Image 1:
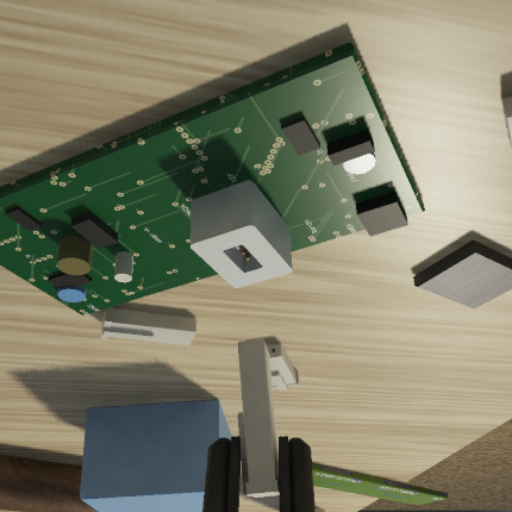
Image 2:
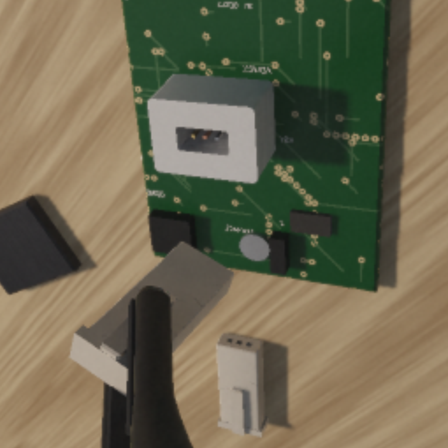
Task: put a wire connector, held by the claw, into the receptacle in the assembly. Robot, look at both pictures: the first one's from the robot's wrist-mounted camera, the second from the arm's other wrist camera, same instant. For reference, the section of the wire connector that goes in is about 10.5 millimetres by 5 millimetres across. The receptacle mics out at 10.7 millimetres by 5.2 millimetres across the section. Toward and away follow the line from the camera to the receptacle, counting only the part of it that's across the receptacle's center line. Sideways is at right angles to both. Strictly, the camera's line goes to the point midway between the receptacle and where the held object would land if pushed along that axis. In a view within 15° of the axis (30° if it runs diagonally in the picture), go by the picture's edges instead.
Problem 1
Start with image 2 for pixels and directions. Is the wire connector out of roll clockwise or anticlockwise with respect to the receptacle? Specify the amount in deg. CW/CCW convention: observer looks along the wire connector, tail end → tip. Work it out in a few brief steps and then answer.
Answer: Across its tip, its midline runs from (179, 250) to (232, 282)
Matched to the receptacle, that would run from (178, 258) to (233, 274)
So it's rolled about 19° clockwise
So: 19 degrees clockwise
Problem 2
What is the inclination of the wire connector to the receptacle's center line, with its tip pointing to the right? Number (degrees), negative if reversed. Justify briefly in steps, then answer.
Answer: Tip at (205, 266)
20 mm back along its center line: (137, 335)
If it were straight, that would be at (157, 344)
The difference has a component of 21.8 px to the left
At about 6.81 px/mm, that's 21.8 / 6.81 = 3.2 mm
Its tail end leans asin(3.2 / 20) = 9° that way, so its tip points to the right
So: 9
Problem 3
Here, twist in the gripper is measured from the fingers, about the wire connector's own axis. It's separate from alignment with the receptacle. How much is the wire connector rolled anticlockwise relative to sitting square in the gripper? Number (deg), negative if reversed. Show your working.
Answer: Across its tip, its midline runs from (179, 250) to (232, 282)
Square in the fingers, that would run from (180, 247) to (230, 284)
So it's rolled about 6° anticlockwise
So: 6
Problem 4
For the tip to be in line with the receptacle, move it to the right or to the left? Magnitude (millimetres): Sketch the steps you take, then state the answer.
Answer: Tip at (205, 266), receptacle at (202, 141)
Gap along the axis ≈ 28.8 mm
Pushed straight in, it lands at (257, 180)
Its miss has a component of 67.5 px to the right
Scale that way ≈ 5.21 px/mm
Offset = 67.5 / 5.21 = 13.0 mm
So: 13.0 mm left
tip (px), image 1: (253, 347)
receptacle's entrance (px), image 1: (243, 259)
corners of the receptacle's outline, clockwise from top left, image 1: (221, 250), (242, 244), (263, 267), (244, 273)
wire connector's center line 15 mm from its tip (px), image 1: (260, 423)
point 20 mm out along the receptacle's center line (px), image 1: (245, 336)
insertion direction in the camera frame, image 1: [-0.05, -0.90, 0.43]
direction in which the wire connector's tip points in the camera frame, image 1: [-0.09, -0.96, 0.28]
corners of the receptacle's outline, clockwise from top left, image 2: (175, 126), (227, 131), (229, 156), (177, 150)
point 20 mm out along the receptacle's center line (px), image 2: (161, 193)
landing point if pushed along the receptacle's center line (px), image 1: (249, 225)
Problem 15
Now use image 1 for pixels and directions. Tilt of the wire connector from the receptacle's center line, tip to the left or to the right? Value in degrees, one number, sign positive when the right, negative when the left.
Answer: -3
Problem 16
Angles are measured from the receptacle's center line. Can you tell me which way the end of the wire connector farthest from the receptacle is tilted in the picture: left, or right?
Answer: Right
